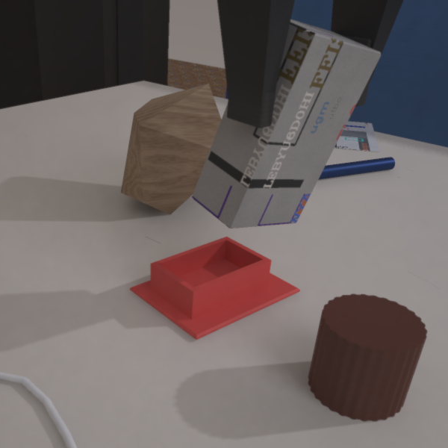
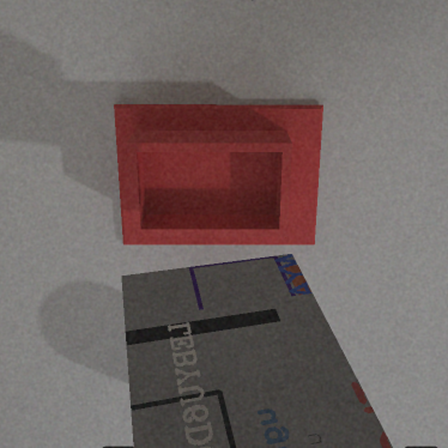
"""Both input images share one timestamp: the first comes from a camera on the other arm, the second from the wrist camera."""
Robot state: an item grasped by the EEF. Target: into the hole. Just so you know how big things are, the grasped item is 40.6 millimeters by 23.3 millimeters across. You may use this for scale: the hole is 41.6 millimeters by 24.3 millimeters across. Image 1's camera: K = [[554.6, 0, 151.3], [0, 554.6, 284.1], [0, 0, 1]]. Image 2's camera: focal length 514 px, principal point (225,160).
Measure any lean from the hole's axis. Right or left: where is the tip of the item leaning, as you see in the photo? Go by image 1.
left

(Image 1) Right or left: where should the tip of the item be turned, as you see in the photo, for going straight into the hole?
right

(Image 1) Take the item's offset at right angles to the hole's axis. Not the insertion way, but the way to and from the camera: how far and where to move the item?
11 mm farther from the camera

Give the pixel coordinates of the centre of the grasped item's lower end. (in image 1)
(244,211)

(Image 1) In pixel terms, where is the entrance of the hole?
(211,261)

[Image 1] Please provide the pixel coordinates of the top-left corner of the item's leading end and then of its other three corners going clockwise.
(192,198), (257,196), (294,223), (229,228)

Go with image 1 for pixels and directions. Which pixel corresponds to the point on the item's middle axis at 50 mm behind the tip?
(299,89)

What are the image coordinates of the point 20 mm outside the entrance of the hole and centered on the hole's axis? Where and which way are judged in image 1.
(214,221)

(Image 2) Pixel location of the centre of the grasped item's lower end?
(208,299)

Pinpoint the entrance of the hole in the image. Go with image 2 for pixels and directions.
(209,191)

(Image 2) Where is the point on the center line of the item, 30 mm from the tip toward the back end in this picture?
(238,408)

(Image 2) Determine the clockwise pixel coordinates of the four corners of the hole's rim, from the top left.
(136,151), (282,152), (279,229), (140,229)

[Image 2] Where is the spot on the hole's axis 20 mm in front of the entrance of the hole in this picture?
(207,220)

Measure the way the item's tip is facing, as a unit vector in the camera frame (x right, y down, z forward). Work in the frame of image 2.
[-0.22, -0.48, 0.85]

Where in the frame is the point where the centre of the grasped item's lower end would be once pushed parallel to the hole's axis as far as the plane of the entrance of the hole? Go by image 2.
(211,242)

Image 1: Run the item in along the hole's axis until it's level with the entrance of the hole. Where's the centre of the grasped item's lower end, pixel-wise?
(237,276)

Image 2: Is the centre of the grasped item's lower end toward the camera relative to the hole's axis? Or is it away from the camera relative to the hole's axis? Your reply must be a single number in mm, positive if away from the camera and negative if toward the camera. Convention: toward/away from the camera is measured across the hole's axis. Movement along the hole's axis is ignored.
16

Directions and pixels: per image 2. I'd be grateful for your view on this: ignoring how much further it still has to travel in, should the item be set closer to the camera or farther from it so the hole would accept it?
closer
